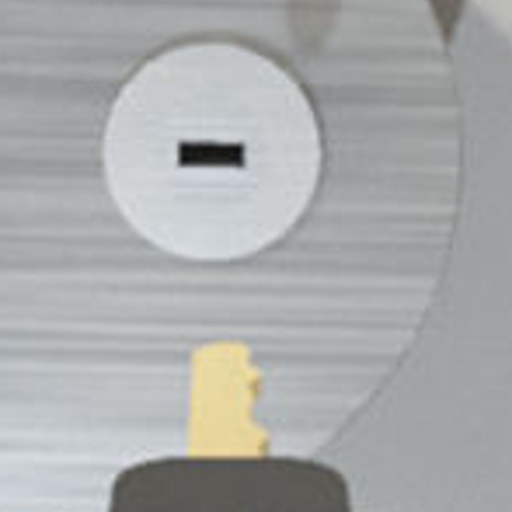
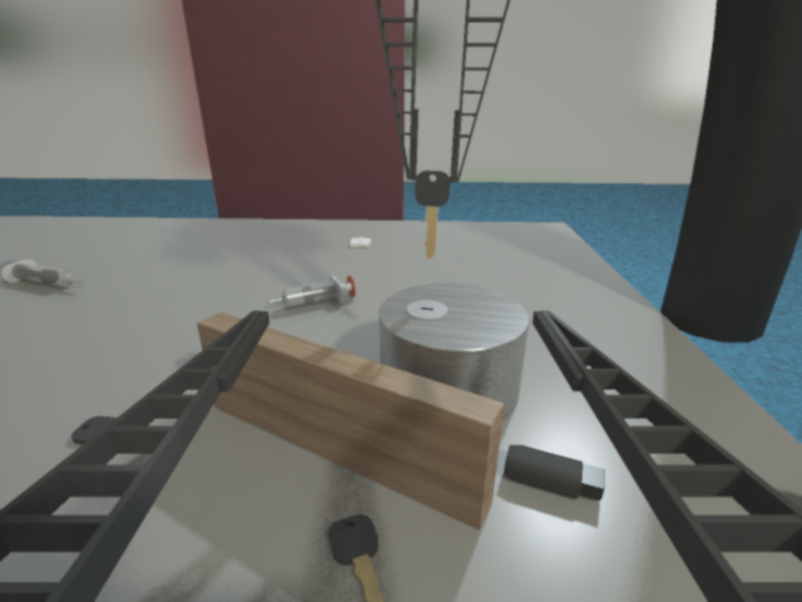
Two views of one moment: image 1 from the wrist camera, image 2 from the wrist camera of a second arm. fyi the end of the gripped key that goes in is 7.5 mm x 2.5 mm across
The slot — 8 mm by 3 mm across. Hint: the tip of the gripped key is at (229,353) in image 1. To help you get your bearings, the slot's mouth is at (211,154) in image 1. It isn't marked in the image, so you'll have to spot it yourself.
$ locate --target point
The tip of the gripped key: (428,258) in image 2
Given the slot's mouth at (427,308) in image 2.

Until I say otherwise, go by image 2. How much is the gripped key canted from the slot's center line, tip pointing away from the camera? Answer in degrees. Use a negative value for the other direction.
-1
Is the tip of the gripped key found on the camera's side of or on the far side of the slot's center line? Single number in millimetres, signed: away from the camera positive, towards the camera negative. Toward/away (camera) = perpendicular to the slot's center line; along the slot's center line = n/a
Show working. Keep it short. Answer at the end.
Tip at (428,258), slot at (427,308)
Gap along the axis ≈ 27.6 mm
Pushed straight in, it lands at (427,298)
Its miss has a component of 10.7 px away from the camera
Scale that way ≈ 0.67 px/mm
Offset = 10.7 / 0.67 = 16.0 mm
Answer: 16.0
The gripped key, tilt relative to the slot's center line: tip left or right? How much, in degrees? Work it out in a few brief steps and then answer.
Tip at (428,258)
50 mm back along its center line: (433,176)
If it were straight, that would be at (431,176)
The difference has a component of 1.6 px right
At about 1.72 px/mm, that's 1.6 / 1.72 = 0.9 mm
Its rear end leans asin(0.9 / 50) = 1° that way, so its tip points left
Answer: left, 1°
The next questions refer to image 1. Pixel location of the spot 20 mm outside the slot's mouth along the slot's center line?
(212,191)
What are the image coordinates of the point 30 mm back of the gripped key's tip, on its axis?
(229,462)
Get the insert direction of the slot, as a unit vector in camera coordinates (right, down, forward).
[-0.02, -0.37, 0.93]
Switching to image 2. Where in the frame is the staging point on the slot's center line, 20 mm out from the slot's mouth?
(427,279)
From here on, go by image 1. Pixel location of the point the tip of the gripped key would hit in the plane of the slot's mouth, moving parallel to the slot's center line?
(226,284)
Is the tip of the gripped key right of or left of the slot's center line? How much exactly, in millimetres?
right, 1.7 mm
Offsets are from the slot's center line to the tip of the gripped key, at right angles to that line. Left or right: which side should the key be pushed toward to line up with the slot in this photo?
left
